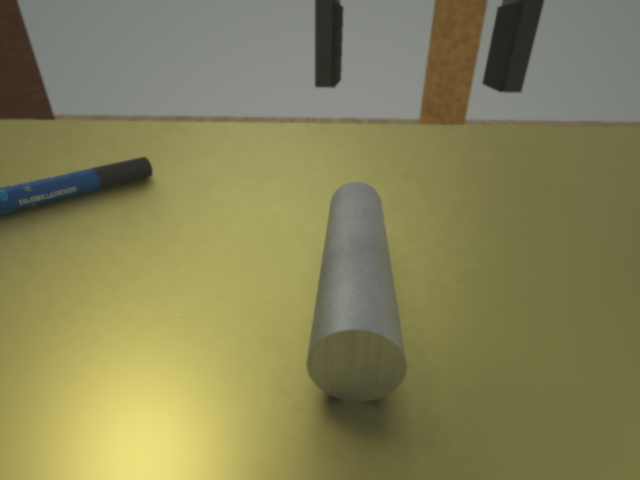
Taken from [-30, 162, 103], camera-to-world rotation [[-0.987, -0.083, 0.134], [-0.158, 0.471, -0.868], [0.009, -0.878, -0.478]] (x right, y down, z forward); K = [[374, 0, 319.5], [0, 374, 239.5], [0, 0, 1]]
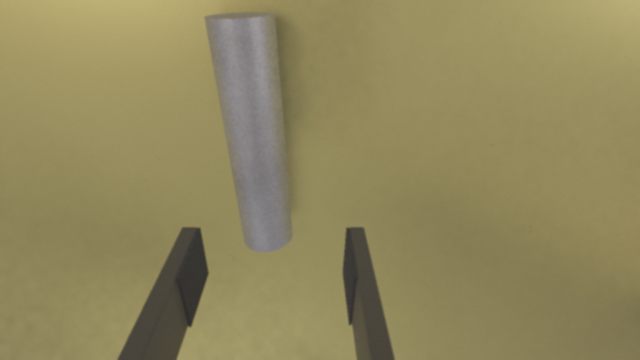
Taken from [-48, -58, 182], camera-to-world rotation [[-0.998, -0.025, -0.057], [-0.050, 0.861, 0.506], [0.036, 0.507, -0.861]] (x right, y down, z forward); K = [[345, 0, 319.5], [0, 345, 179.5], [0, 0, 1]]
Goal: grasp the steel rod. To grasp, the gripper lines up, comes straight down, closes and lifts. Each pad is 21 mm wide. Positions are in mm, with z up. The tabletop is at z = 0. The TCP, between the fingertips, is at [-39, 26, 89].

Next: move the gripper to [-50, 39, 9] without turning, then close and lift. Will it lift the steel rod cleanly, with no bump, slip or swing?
No.

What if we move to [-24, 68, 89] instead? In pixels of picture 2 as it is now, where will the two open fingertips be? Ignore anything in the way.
[179, 327] and [299, 326]

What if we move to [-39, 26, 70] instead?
[216, 218] and [339, 219]

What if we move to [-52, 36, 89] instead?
[243, 270] and [376, 270]

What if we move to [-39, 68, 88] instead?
[217, 326] and [335, 324]

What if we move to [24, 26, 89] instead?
[14, 248] and [161, 248]

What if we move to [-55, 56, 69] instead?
[259, 273] and [368, 272]

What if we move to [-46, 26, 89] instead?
[224, 251] and [363, 251]

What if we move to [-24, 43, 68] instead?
[185, 247] and [300, 247]
